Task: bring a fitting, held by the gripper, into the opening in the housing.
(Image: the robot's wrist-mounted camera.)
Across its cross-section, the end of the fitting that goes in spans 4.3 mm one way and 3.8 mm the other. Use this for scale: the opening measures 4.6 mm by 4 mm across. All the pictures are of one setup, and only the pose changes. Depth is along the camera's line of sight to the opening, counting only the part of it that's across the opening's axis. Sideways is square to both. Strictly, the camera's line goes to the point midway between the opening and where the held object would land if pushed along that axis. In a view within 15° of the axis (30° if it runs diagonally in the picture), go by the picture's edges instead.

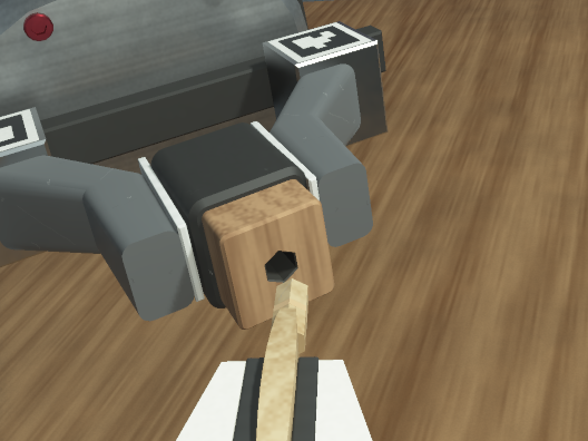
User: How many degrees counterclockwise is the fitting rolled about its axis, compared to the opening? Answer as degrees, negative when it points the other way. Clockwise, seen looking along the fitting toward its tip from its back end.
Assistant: -6
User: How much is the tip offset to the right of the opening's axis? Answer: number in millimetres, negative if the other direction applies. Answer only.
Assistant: -1.0
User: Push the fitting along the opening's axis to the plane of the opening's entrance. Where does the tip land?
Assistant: [273, 269]
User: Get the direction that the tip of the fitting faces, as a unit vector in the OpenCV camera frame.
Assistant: [0.01, -0.38, 0.92]

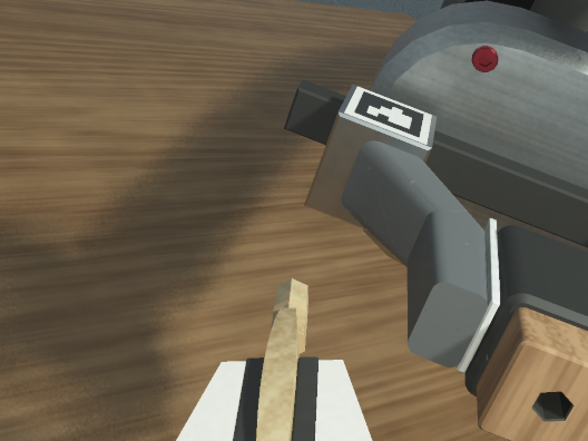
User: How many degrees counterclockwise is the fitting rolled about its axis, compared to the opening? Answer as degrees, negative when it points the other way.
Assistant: 20
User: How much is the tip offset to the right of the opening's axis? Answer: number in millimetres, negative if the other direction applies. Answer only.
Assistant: -32.3
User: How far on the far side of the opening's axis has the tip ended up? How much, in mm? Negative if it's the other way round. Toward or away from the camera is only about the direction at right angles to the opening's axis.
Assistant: -13.1
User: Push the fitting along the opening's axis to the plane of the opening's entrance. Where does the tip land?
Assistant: [293, 290]
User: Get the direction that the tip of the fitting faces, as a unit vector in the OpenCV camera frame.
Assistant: [0.01, -0.38, 0.92]

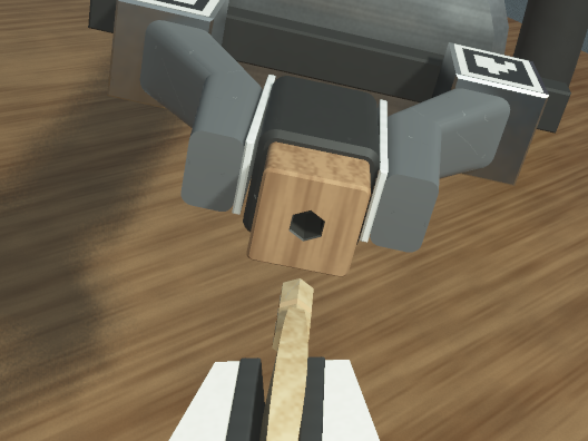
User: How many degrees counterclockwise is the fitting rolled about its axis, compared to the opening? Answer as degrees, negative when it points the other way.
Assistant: 1
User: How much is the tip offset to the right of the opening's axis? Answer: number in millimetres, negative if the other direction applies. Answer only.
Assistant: -0.4
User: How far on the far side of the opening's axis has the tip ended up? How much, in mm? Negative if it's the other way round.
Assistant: 3.1
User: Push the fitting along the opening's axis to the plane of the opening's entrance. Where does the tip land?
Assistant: [301, 244]
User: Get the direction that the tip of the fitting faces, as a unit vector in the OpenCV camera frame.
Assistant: [0.03, -0.39, 0.92]

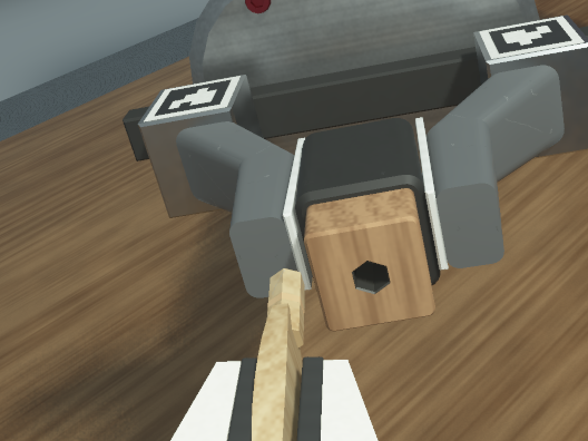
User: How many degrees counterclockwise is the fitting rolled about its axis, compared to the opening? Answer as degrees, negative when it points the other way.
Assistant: 0
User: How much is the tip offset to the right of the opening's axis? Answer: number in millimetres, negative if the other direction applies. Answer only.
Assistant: -10.1
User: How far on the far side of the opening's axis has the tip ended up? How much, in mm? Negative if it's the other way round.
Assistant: -0.5
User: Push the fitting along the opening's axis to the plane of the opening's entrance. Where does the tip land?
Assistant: [288, 271]
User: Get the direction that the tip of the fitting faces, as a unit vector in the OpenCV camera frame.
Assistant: [-0.02, -0.51, 0.86]

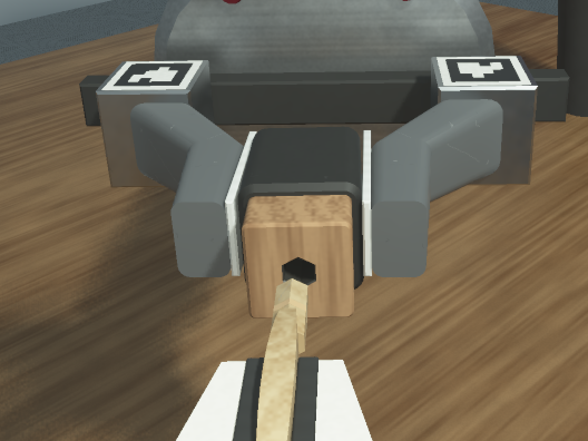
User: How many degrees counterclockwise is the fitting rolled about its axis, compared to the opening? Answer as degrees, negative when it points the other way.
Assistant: 0
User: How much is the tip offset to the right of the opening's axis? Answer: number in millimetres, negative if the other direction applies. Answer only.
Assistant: -0.5
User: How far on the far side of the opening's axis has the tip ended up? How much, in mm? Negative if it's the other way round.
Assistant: -1.3
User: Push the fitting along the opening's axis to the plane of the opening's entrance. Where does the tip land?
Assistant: [295, 264]
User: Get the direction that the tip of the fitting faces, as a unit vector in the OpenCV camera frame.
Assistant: [0.01, -0.38, 0.92]

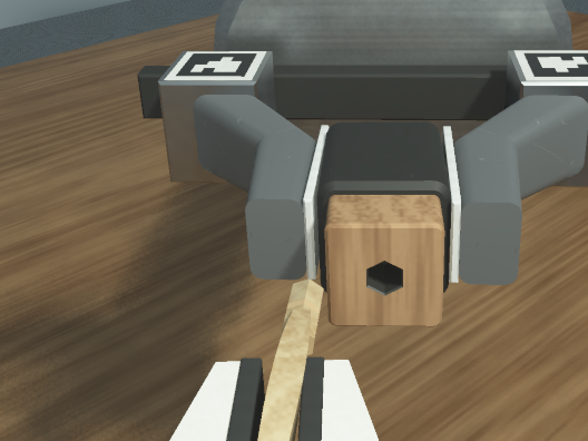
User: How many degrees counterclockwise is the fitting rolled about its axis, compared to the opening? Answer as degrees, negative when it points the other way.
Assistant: -9
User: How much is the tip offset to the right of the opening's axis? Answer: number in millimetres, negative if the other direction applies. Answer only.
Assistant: -9.2
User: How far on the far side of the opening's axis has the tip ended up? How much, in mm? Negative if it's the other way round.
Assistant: 2.7
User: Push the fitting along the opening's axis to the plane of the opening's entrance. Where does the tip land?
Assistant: [307, 291]
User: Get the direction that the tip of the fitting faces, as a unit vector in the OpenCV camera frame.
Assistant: [0.10, -0.38, 0.92]

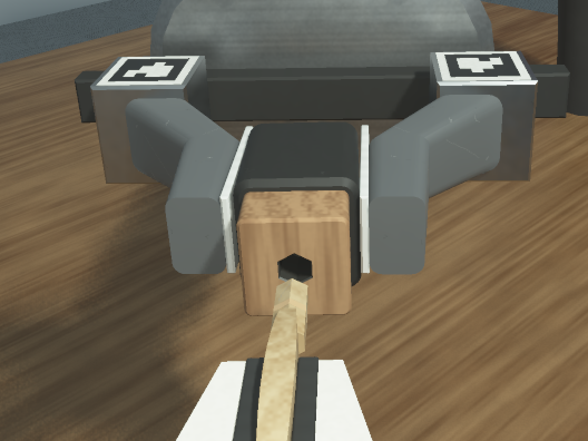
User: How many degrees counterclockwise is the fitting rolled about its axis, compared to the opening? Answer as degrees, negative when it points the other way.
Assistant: 0
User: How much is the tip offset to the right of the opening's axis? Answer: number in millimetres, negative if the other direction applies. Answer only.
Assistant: 0.0
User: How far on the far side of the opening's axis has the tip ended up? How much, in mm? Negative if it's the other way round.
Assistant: 0.0
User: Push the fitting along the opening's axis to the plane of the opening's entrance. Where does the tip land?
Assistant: [295, 269]
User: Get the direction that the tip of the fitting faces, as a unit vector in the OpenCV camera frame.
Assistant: [0.01, -0.38, 0.92]
